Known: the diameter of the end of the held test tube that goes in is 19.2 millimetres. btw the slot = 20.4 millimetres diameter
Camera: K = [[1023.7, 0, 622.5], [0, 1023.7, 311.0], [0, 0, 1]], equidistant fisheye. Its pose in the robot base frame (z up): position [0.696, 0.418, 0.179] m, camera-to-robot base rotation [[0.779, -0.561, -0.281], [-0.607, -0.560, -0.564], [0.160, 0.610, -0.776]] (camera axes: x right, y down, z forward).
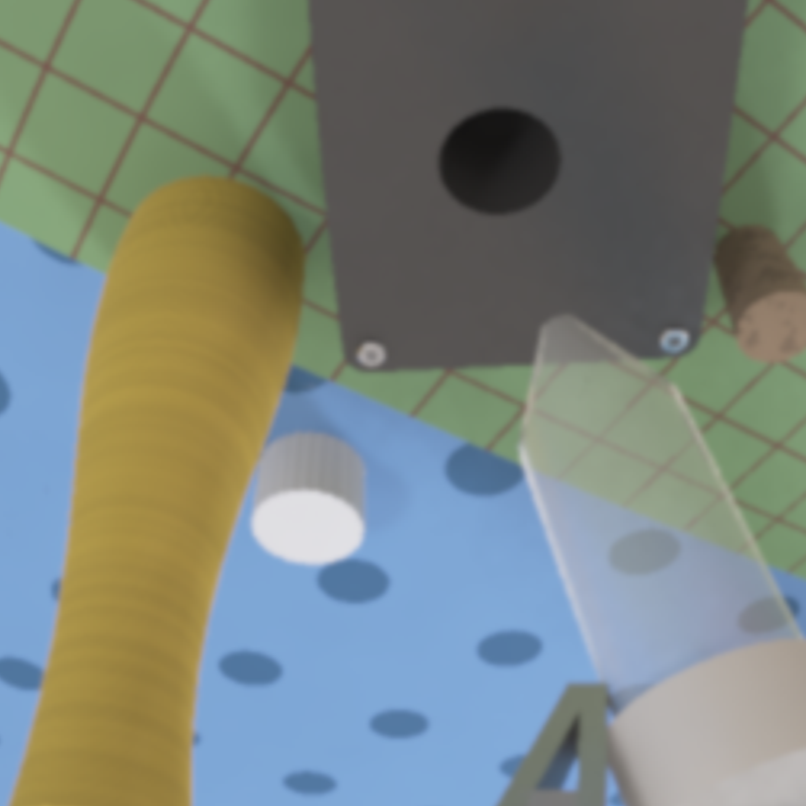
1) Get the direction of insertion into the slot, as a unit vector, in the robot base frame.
[0.00, 0.00, -1.00]
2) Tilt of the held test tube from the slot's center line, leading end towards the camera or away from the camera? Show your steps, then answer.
If it were straight, the held test tube would be seen about 39° from end-on
It's seen about 45° from end-on
Its rear end leans 45 - 39 = 6° away from the camera, so its leading end points towards the camera
Answer: towards
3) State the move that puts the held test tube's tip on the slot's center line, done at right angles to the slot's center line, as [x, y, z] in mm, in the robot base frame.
[-6.1, -0.5, 0.0]
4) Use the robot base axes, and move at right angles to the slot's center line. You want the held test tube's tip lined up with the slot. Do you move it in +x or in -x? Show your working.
Move right ≈ -4.8 mm, along [0.83, -0.56, 0.00]
Move away from the camera ≈ 3.8 mm, along [-0.56, -0.83, 0.00]
x: -4.8 × 0.83 + 3.8 × -0.56 = -6.1 mm
Answer: -x
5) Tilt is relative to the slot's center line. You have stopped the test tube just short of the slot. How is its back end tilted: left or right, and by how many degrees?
Right, 9°
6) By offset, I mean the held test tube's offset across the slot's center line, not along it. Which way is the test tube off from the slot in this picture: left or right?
right
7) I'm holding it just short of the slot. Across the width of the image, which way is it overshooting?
To the right.
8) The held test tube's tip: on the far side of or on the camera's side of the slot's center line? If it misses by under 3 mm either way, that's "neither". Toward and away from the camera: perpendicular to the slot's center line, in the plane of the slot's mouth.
camera's side
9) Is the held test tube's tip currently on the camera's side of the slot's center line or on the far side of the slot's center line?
camera's side
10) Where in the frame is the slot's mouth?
(500, 162)
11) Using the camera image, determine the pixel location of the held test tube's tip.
(559, 330)
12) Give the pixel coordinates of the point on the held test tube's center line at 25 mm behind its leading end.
(624, 482)
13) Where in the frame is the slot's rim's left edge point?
(439, 172)
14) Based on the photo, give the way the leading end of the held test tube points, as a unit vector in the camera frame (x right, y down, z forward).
[-0.32, -0.64, 0.70]
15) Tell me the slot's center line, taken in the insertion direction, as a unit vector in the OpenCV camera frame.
[-0.16, -0.61, 0.78]
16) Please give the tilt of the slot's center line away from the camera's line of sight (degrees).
30
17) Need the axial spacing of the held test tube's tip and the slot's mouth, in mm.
50.0
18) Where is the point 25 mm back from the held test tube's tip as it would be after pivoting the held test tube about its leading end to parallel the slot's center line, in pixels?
(586, 478)
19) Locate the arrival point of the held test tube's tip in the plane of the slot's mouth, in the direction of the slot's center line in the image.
(526, 138)
